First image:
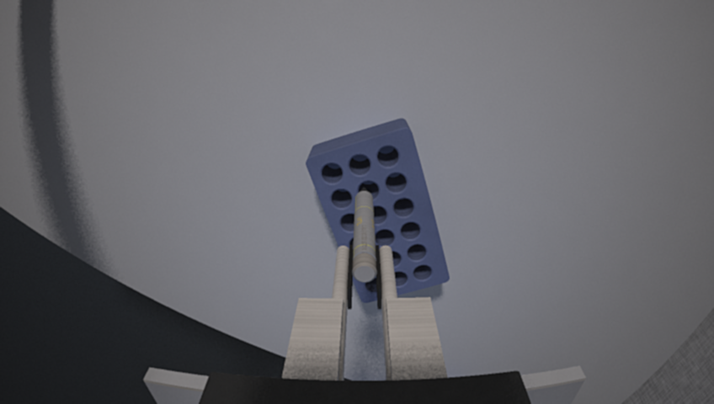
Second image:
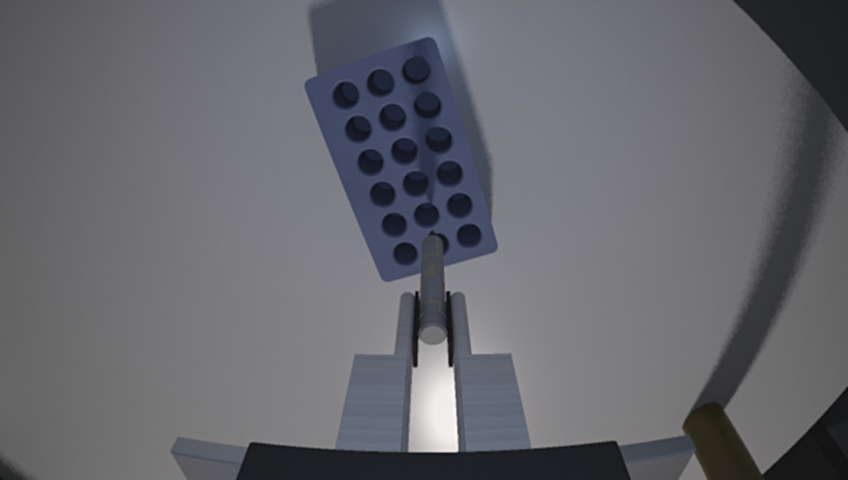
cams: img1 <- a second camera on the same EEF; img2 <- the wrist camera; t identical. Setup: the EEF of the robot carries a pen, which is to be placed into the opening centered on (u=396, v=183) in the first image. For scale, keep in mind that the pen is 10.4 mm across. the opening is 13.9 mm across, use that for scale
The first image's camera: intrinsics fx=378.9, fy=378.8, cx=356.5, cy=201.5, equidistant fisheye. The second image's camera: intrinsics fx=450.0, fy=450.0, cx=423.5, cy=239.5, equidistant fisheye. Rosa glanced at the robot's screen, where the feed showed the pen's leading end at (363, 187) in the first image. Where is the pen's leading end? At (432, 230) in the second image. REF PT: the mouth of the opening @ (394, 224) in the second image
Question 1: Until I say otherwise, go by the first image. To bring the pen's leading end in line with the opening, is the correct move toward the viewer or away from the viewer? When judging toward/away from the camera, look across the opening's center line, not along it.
away
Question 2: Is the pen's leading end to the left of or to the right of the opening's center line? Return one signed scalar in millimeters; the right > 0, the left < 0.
-21.0
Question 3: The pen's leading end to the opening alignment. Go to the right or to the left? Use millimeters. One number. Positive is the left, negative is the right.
-21.0
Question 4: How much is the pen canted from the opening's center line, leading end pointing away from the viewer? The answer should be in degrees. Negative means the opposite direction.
0
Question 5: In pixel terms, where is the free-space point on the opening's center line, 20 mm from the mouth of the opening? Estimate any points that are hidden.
(398, 195)
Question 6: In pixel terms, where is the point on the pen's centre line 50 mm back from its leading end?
(364, 225)
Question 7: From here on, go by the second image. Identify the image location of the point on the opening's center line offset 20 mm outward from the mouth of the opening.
(391, 240)
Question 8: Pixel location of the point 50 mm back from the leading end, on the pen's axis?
(432, 277)
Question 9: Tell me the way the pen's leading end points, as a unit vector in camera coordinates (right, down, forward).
[0.01, -0.42, 0.91]
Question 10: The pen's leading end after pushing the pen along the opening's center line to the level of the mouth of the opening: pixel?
(432, 225)
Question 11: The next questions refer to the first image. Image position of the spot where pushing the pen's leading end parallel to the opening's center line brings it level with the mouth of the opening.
(363, 183)
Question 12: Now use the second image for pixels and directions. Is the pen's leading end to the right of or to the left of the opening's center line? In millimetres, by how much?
right, 21.1 mm
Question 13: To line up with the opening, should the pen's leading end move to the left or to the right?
left
